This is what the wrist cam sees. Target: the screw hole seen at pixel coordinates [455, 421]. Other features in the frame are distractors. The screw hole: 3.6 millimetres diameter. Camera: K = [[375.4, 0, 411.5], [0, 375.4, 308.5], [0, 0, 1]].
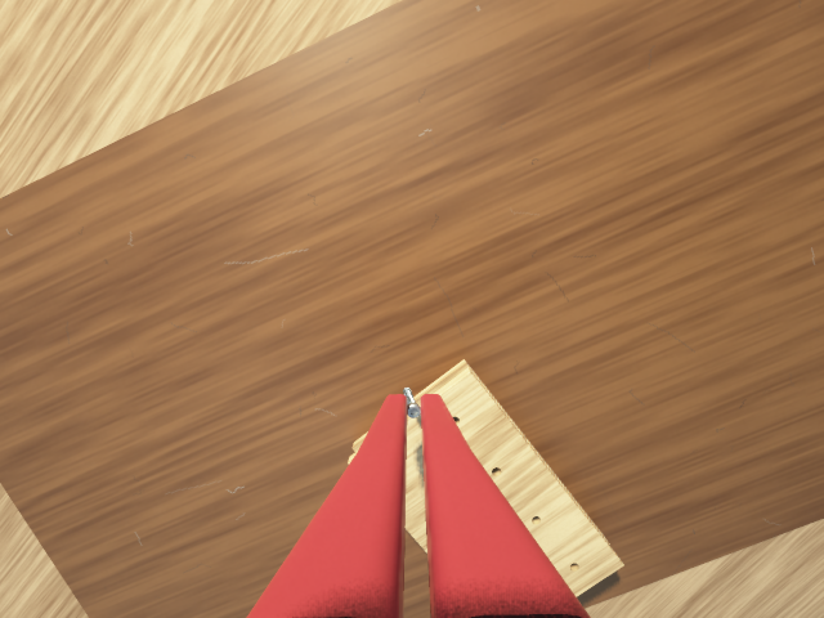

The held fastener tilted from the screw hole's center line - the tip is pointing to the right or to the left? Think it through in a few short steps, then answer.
Tip at [407, 390]
10 mm back along its center line: [410, 401]
If it were straight, that would be at [406, 401]
The difference has a component of 3.8 px to the right
At about 2.91 px/mm, that's 3.8 / 2.91 = 1.3 mm
Its tail end leans asin(1.3 / 10) = 7° that way, so its tip points to the left
=> left
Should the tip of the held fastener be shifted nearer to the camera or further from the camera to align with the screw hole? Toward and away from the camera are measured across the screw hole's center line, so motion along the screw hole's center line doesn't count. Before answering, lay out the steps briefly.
Tip at [407, 390], screw hole at [455, 421]
Gap along the axis ≈ 3.1 mm
Pushed straight in, it lands at [407, 387]
Its miss has a component of 38.9 px nearer to the camera
Scale that way ≈ 2.5 px/mm
Offset = 38.9 / 2.5 = 15.6 mm
=> further
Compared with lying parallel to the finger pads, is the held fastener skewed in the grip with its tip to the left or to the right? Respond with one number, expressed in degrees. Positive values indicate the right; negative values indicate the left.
-8
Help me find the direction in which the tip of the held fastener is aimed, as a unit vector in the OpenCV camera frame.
[-0.13, -0.14, 0.98]
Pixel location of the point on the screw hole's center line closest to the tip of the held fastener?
[456, 424]
